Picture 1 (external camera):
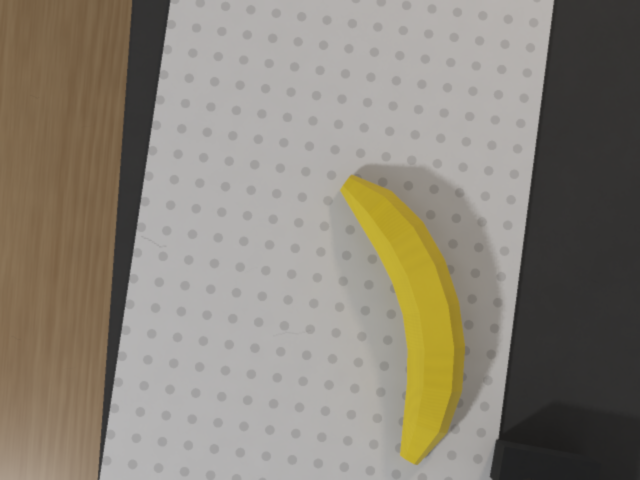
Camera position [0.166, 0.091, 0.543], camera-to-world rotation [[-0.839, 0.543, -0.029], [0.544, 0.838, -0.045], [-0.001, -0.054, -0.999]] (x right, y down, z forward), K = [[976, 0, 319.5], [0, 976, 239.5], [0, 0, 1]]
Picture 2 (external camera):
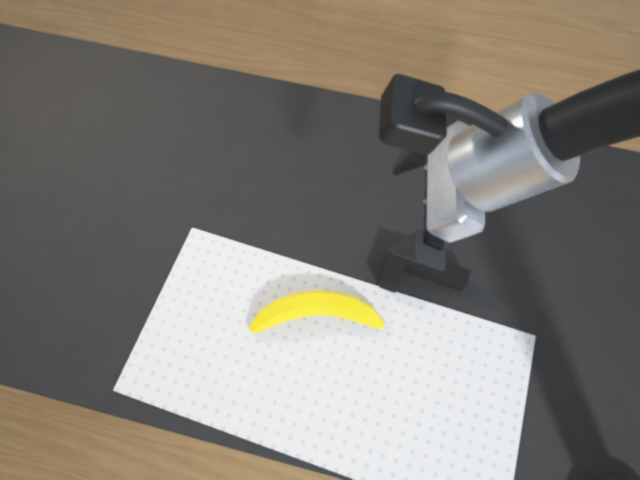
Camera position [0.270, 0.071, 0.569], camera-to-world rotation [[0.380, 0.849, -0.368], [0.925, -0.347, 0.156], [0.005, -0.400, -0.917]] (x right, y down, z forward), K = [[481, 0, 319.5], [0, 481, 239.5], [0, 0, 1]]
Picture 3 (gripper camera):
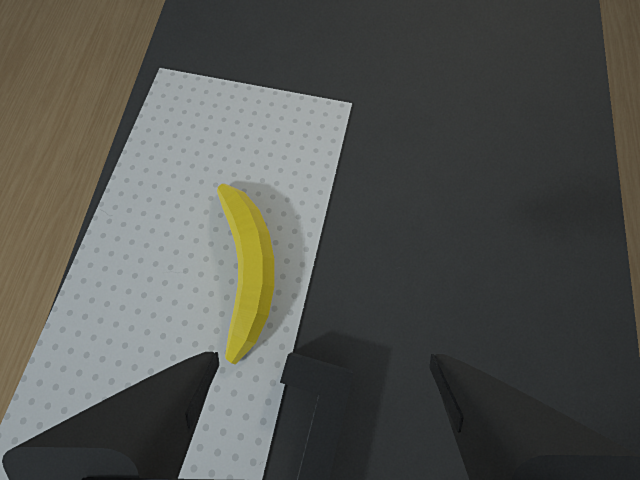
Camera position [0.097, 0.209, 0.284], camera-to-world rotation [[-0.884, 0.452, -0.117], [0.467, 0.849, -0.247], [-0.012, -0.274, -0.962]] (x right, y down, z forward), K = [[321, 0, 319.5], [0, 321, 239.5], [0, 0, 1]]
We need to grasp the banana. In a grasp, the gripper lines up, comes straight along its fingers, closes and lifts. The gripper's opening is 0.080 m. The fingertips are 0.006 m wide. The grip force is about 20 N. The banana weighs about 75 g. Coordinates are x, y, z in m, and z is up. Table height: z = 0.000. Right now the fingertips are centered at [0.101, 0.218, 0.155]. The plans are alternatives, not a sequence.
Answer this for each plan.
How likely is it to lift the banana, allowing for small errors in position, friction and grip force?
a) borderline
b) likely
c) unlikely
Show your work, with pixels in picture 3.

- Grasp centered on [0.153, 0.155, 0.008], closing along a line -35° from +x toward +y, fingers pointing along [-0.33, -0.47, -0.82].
Open fingertips: [189, 299] and [282, 311]
Their height above the table: 0.008 m
Way in: clear.
The fingers overlap it by 0.021 m from their tips.
Width at the pads: 0.031 m
Once gripped, the pads press on it about 10° from head-on.
Weight: about 75 g
Center of mass: [248, 262]
The pads can hold that.
Answer: b

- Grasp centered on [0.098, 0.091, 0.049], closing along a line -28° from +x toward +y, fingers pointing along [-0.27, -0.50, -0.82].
Open fingertips: [202, 195] and [302, 195]
Their height above the table: 0.049 m
Way in: clear.
Between the pads: nothing. They close 0.032 m short of it.
Answer: c
